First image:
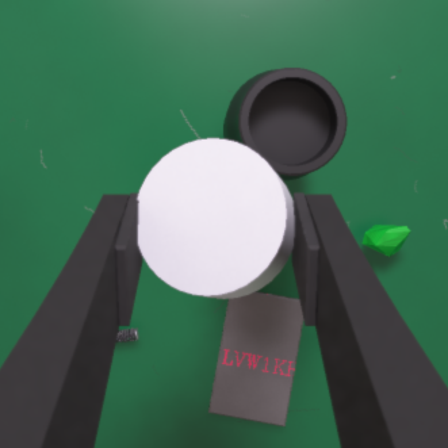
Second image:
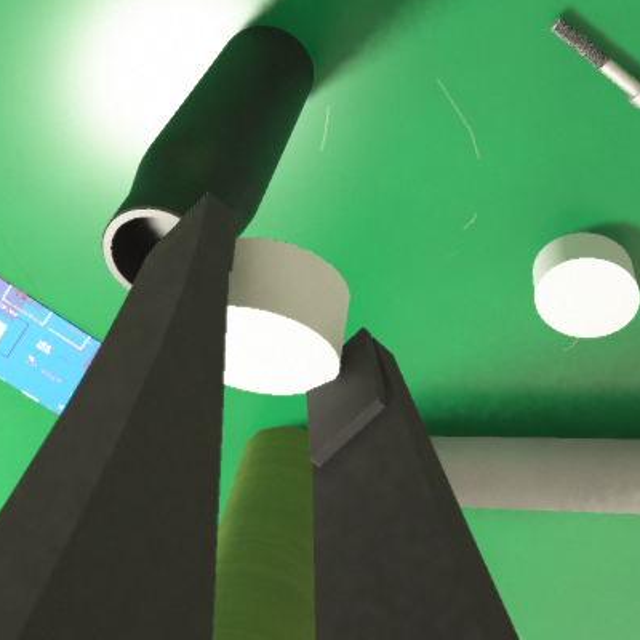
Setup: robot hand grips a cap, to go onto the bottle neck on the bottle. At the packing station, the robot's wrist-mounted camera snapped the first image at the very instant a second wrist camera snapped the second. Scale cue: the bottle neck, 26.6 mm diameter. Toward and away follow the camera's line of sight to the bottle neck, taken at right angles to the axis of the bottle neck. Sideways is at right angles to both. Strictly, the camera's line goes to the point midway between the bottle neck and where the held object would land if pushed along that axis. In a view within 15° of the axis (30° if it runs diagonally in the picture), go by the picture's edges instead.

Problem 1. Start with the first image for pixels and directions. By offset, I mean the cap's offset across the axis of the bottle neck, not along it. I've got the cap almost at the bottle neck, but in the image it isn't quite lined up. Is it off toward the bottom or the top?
bottom

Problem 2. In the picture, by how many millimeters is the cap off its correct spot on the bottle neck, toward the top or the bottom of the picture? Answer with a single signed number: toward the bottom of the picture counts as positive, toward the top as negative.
+23.8 mm

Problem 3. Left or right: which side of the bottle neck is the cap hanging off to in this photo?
left

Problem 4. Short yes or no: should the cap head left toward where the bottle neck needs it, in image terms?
No

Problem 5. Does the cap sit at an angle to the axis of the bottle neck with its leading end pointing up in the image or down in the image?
down

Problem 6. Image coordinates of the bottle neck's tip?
(293, 121)

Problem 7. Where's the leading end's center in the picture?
(225, 224)

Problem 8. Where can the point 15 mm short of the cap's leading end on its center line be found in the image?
(208, 214)

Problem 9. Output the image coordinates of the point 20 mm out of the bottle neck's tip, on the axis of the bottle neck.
(302, 118)

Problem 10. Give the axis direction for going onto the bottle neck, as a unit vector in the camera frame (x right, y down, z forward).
[0.00, 0.06, 1.00]

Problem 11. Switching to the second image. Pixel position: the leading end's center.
(268, 285)

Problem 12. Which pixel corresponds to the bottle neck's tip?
(157, 258)

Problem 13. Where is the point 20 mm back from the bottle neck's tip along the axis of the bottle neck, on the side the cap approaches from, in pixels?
(123, 315)

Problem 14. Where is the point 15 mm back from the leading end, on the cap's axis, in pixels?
(253, 352)

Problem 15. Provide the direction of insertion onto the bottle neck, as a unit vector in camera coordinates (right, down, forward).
[0.22, -0.47, 0.85]

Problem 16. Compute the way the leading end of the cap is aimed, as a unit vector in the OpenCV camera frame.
[0.18, -0.74, 0.64]

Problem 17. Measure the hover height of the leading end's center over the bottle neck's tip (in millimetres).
12.4 mm

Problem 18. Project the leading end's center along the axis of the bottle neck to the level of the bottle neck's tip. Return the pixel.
(281, 250)

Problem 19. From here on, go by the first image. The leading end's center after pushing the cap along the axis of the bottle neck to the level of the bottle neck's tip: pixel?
(224, 219)
